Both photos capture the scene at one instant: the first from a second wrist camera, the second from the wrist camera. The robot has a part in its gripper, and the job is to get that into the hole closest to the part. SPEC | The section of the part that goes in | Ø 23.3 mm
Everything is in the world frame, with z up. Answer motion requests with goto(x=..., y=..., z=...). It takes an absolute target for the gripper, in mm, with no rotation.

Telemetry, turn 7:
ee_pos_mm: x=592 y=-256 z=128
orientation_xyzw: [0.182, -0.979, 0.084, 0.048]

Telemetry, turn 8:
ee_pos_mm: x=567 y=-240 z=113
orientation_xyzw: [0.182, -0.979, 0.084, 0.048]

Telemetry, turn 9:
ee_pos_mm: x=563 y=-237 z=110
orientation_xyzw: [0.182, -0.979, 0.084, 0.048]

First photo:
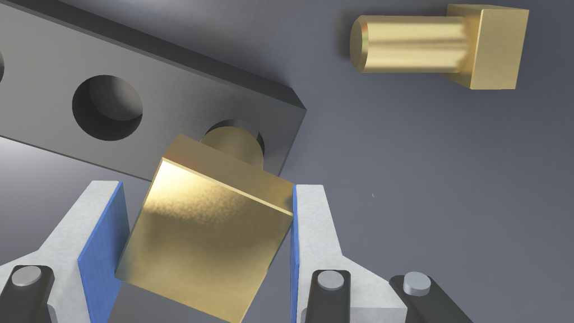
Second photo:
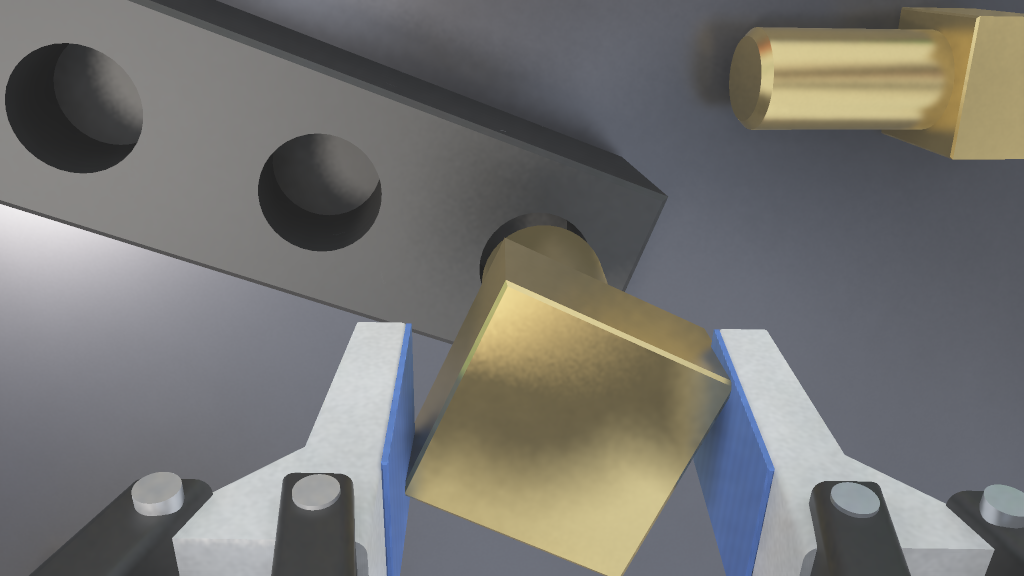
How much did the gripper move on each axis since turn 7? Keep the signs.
x=-29 y=19 z=-18
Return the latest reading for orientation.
[0.182, -0.979, 0.084, 0.048]
